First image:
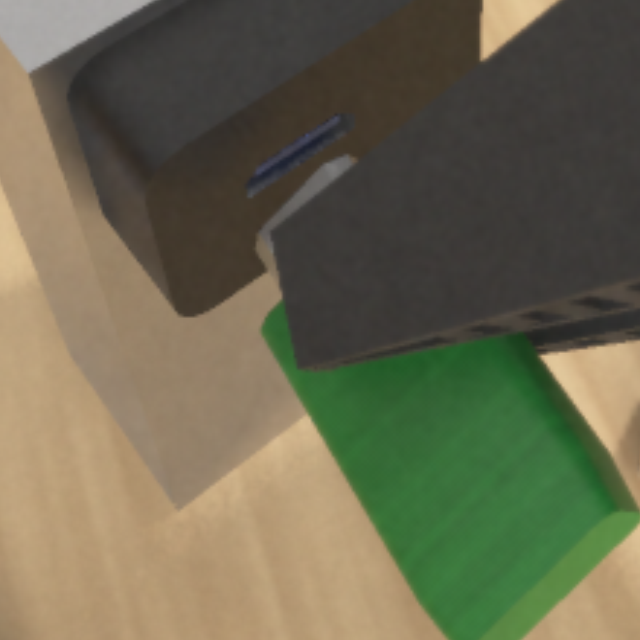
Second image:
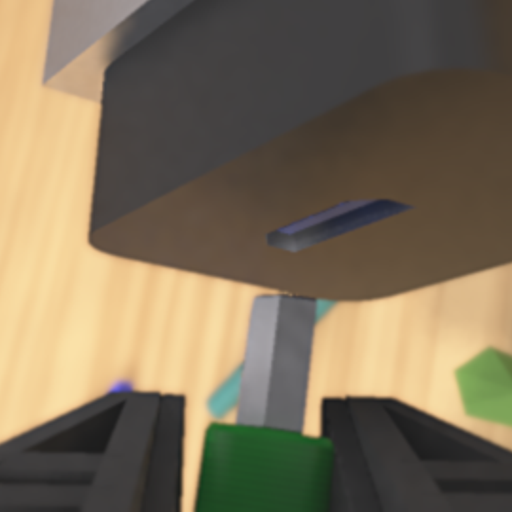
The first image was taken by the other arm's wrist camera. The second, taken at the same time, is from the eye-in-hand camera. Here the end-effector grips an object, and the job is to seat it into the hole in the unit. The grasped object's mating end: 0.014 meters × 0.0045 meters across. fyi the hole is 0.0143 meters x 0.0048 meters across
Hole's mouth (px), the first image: [301, 150]
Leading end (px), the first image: [302, 201]
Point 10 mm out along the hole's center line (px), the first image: [357, 213]
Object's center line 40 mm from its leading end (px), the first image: [514, 526]
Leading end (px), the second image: [280, 309]
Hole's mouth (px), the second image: [328, 224]
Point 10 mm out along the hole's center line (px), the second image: [331, 358]
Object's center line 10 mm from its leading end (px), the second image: [263, 450]
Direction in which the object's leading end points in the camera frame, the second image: [0.14, -0.90, 0.42]
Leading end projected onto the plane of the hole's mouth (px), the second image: [280, 233]
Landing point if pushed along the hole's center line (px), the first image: [269, 163]
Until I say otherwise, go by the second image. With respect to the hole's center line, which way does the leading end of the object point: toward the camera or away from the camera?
Toward
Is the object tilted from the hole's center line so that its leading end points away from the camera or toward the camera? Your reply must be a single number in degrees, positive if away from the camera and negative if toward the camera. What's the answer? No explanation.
-4
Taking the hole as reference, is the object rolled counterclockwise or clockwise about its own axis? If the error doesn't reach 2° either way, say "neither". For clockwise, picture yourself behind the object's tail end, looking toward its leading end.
Counterclockwise
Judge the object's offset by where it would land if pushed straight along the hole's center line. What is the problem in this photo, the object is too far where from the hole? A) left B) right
A
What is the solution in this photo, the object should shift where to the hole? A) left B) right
B
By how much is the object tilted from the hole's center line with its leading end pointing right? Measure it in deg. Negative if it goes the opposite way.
7
